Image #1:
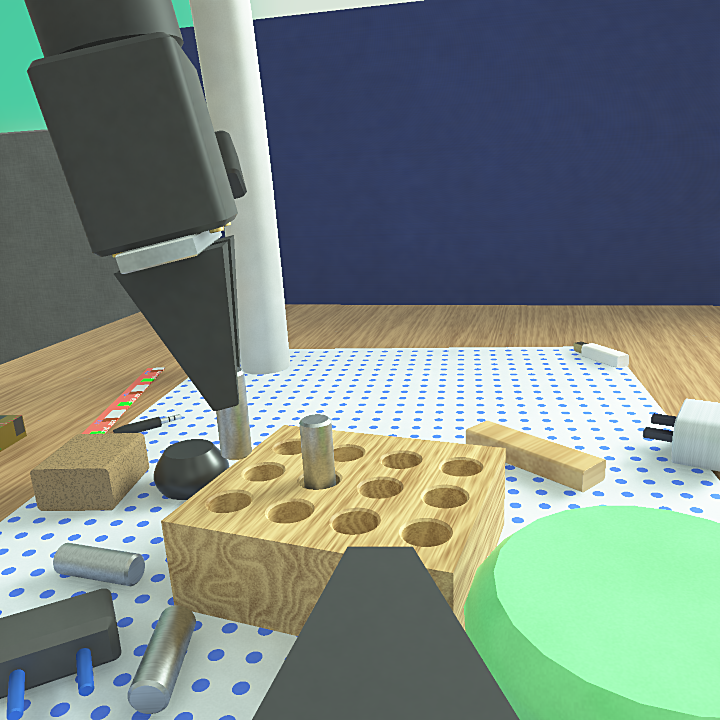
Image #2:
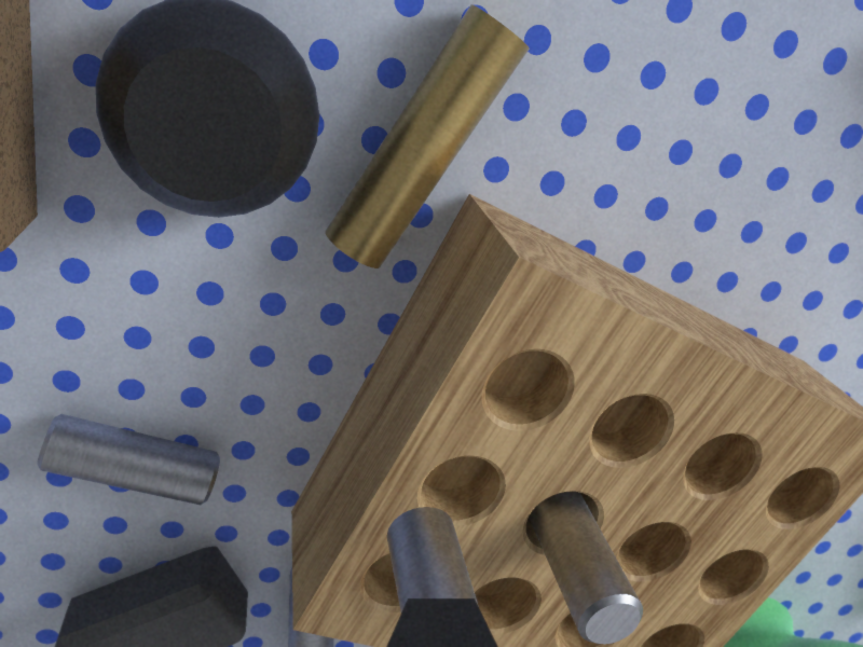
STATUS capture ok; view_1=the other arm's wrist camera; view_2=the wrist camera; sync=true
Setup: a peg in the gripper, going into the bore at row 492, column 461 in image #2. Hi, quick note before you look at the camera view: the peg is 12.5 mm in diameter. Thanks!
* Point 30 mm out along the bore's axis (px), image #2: x=502, y=615
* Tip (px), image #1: x=236, y=454
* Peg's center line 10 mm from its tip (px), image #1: x=234, y=431
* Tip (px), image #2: x=419, y=528
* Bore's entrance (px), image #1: x=263, y=471
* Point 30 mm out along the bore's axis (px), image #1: x=256, y=402
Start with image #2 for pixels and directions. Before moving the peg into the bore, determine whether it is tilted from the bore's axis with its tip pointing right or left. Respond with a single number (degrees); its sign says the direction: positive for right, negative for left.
0
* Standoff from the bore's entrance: 9 mm
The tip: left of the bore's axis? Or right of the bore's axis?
Left
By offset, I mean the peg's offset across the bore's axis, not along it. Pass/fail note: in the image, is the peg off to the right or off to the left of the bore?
Off to the left
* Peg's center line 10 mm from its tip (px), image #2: x=429, y=570
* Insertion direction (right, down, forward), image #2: [-0.18, -0.45, 0.87]
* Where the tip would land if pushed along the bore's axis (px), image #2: x=412, y=497
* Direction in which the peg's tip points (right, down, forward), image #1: [0.03, 0.95, 0.32]
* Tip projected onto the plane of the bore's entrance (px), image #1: x=238, y=473
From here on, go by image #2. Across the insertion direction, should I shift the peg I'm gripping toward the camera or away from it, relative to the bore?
I should shift it away from the camera.
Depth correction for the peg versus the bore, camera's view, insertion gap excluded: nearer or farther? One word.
farther
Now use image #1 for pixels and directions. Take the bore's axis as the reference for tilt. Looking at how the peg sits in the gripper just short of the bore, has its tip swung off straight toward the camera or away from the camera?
Its tip has swung 2° away from the camera.
